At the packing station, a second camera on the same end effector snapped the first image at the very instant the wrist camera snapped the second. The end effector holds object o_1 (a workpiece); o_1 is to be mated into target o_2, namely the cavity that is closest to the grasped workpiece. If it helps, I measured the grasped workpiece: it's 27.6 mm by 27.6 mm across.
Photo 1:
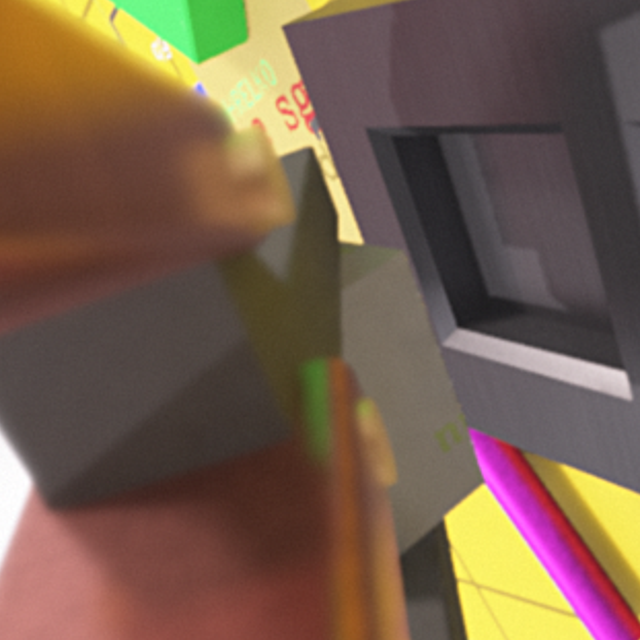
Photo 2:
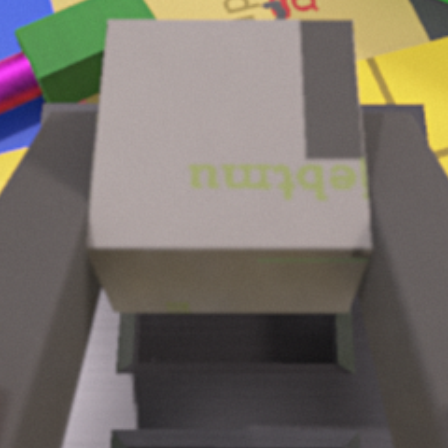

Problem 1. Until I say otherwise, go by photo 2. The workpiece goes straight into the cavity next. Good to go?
Yes. It's lined up and straight, so guide it straight in.
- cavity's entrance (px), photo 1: (489, 255)
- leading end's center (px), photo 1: (368, 346)
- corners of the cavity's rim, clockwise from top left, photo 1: (378, 141), (550, 142), (614, 382), (447, 335)
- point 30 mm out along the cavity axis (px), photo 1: (296, 389)
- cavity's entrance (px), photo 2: (235, 261)
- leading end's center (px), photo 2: (231, 206)
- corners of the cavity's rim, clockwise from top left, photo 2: (142, 173), (329, 173), (340, 360), (130, 359)
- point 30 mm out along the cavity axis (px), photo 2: (234, 167)
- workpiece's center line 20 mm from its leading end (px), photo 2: (229, 126)
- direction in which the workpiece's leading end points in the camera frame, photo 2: [0.01, 0.48, 0.88]
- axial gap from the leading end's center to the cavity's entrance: 20.2 mm
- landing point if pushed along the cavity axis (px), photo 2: (232, 263)
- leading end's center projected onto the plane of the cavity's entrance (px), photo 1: (493, 259)
